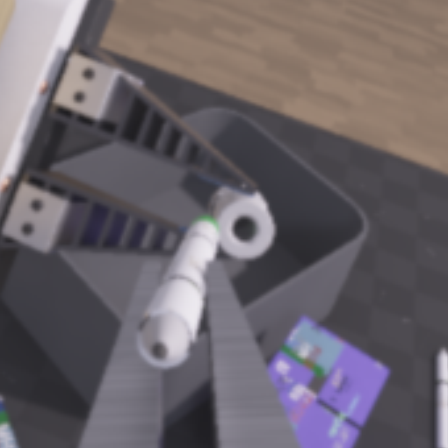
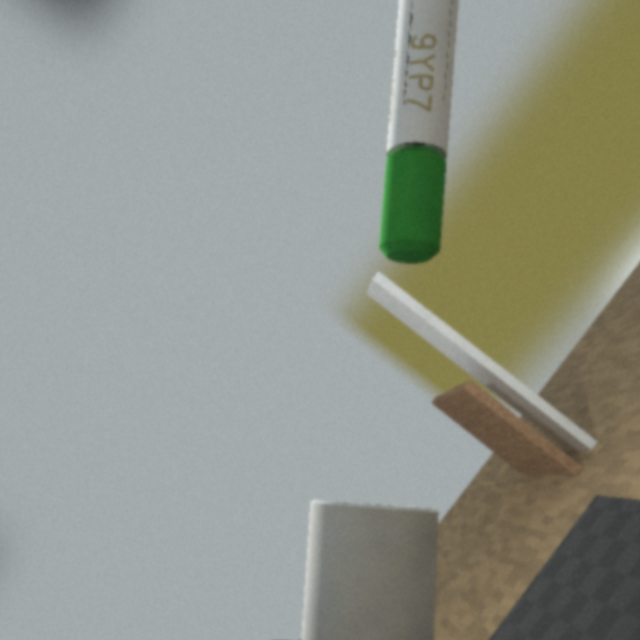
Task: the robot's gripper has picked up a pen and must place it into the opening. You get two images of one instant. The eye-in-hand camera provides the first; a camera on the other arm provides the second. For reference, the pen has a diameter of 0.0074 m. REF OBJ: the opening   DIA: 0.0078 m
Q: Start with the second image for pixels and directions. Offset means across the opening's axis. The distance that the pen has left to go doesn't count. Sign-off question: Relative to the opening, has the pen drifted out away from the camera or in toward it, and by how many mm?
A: In toward the camera, 11.8 mm

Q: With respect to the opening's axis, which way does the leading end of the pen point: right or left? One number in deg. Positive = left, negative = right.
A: +2

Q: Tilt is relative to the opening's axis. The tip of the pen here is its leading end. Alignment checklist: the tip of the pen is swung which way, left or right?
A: left

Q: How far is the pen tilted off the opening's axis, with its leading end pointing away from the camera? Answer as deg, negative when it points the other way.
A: +2
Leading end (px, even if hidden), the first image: [204, 230]
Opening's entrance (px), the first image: [244, 229]
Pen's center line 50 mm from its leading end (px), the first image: [194, 258]
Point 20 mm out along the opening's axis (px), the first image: [248, 237]
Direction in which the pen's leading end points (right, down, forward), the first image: [0.07, 0.12, 0.99]
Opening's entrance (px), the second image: [374, 504]
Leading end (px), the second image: [408, 257]
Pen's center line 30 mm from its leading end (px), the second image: [426, 26]
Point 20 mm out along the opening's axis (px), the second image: [382, 355]
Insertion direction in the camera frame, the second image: [-0.07, 0.99, -0.15]
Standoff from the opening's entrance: 29.9 mm
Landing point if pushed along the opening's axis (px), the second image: [396, 506]
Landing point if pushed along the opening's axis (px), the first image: [204, 218]
